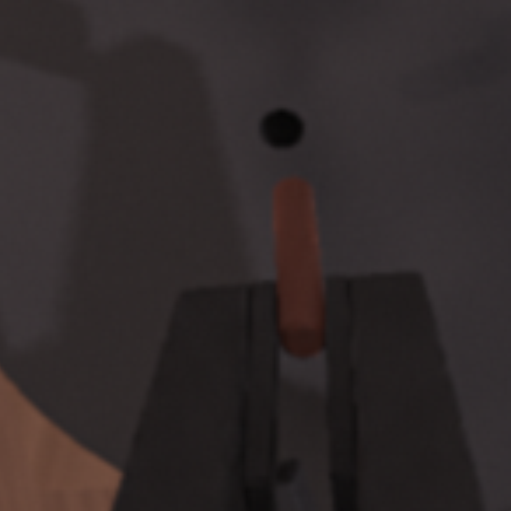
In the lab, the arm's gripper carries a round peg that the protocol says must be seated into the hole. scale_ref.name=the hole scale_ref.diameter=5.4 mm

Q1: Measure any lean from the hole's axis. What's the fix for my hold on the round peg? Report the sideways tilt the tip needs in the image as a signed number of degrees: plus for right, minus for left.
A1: 3°
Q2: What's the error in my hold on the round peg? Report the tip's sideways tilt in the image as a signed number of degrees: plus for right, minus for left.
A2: -3°
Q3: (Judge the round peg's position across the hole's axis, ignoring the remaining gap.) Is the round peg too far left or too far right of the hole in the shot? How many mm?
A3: Right, 1.4 mm
